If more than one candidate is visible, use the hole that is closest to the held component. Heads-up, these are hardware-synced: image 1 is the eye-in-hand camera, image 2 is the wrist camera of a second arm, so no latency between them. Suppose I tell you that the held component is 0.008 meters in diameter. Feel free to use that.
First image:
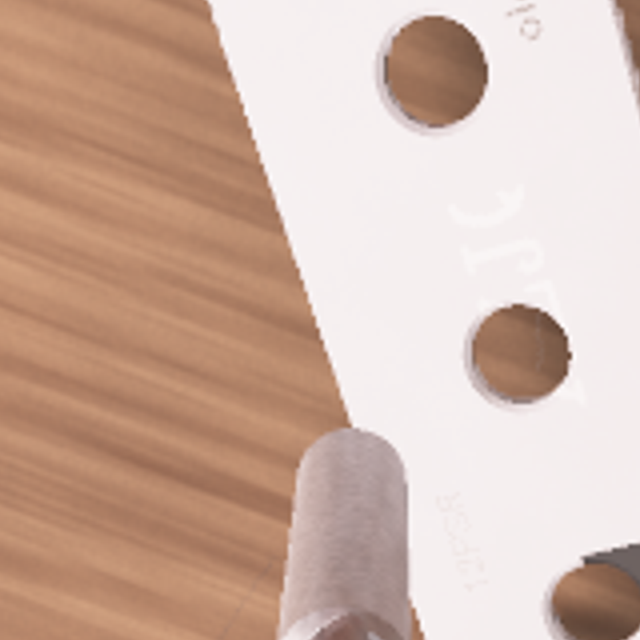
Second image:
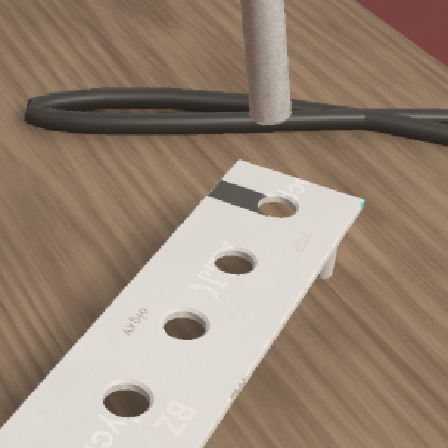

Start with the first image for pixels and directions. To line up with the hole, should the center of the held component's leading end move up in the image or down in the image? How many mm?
1.9 mm down
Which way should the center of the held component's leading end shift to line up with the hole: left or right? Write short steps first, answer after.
Leading end at (352, 478), hole at (519, 357)
Gap along the axis ≈ 39.1 mm
Pushed straight in, it lands at (457, 331)
Its miss has a component of 63.2 px left
Scale that way ≈ 11.09 px/mm
Offset = 63.2 / 11.09 = 5.7 mm
=> Right
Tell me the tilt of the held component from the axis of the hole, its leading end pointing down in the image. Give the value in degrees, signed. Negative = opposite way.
2
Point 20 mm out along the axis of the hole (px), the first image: (477, 427)
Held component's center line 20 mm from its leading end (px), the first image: (347, 572)
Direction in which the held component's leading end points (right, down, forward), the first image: [-0.01, -0.46, 0.89]
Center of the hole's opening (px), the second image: (234, 260)
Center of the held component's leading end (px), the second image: (271, 118)
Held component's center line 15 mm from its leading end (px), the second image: (265, 45)
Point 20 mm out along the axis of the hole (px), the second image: (244, 184)
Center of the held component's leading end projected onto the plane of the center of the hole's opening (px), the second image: (247, 275)
